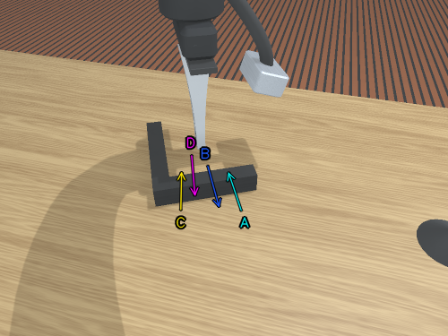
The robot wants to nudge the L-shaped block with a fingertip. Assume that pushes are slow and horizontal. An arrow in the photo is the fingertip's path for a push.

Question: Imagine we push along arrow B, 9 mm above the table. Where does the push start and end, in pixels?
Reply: From (207, 165) to (218, 206)

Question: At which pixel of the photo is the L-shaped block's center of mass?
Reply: (181, 169)

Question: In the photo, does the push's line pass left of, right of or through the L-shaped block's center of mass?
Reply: Right of it

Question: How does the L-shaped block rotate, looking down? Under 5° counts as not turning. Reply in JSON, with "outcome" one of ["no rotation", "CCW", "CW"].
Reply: {"outcome": "CW"}
